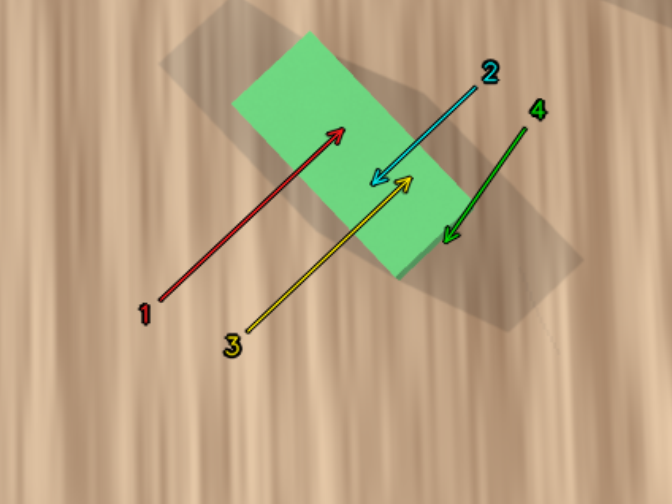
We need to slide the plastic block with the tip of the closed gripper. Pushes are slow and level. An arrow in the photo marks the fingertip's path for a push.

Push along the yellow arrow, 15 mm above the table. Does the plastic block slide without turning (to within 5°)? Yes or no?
No
